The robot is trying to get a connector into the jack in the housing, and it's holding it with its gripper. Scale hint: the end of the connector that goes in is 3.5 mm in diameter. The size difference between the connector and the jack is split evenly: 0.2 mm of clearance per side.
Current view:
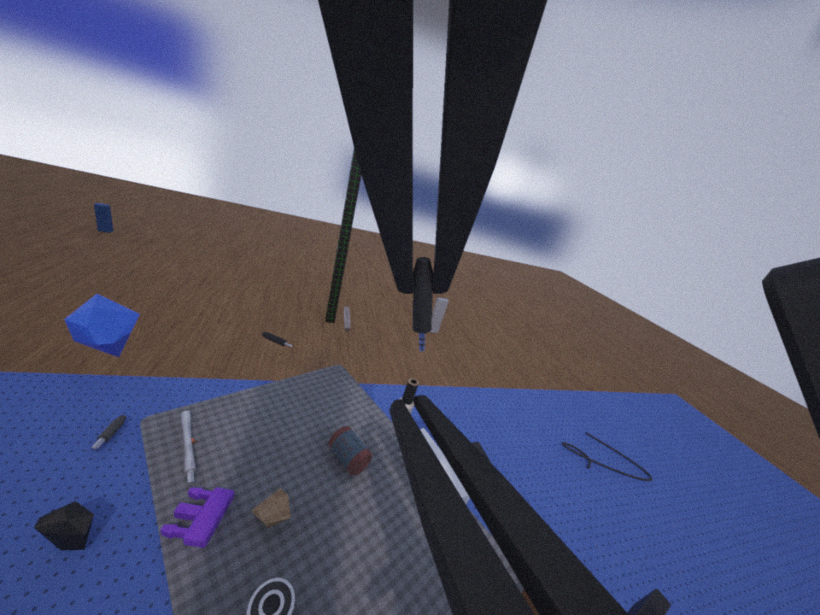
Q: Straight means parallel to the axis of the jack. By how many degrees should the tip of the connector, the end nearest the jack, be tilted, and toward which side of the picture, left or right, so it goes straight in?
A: 15° to the left
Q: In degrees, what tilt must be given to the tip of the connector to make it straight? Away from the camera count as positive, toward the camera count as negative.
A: -4°
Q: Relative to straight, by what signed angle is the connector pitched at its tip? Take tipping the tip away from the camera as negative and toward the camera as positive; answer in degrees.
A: -4°
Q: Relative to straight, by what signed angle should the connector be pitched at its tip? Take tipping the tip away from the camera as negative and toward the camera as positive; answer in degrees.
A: +4°
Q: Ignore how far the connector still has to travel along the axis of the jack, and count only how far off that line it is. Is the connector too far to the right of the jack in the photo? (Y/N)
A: N
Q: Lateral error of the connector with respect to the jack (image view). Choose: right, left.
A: Left
